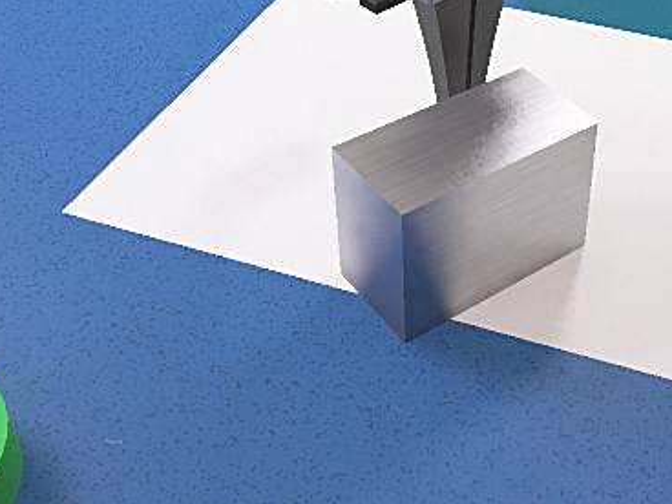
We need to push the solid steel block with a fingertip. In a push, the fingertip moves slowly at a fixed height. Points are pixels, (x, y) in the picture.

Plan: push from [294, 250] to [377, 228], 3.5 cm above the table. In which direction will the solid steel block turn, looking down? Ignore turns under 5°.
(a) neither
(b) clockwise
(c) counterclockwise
a

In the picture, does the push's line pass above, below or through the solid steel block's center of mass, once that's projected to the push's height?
Through it
